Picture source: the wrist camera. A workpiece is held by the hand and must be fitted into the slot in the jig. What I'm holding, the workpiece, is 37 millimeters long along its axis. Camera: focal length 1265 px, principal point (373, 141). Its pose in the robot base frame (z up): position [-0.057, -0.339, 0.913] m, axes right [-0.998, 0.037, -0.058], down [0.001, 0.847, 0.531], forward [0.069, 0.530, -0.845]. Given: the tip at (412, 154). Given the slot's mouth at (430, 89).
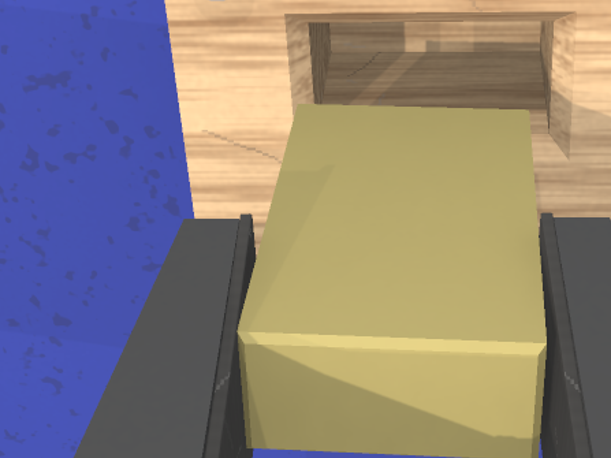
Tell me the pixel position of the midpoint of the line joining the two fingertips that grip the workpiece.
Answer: (396, 282)

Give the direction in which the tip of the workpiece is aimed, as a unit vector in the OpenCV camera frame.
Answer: [0.07, -0.49, 0.87]

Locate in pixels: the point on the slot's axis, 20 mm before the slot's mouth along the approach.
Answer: (426, 203)

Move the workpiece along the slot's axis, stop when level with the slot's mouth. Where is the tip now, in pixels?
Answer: (413, 131)

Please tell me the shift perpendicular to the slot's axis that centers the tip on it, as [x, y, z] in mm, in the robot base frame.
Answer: [-1.8, -4.9, 0.0]

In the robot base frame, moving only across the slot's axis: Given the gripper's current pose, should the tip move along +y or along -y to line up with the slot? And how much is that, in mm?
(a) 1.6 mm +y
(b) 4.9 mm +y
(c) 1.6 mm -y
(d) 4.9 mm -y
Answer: d

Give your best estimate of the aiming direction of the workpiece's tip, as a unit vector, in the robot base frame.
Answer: [-0.01, 0.05, -1.00]

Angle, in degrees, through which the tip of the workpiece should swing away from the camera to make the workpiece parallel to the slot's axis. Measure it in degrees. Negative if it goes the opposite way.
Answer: -3

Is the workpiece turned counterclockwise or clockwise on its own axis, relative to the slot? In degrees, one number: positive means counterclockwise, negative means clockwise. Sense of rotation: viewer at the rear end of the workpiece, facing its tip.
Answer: -1

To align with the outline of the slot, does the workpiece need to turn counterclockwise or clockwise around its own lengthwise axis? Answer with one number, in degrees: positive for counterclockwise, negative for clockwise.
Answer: 1

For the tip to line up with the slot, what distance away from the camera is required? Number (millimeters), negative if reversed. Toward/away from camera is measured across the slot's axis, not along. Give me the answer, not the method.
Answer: -5.0

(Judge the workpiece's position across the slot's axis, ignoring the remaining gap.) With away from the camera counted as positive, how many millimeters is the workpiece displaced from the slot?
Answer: 5.0 mm

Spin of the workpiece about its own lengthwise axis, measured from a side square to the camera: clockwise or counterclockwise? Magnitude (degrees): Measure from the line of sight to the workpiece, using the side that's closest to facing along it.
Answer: counterclockwise, 4 deg

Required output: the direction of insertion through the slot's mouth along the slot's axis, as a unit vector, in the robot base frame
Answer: [0.00, 0.00, -1.00]

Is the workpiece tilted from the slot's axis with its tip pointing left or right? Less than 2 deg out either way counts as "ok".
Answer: ok
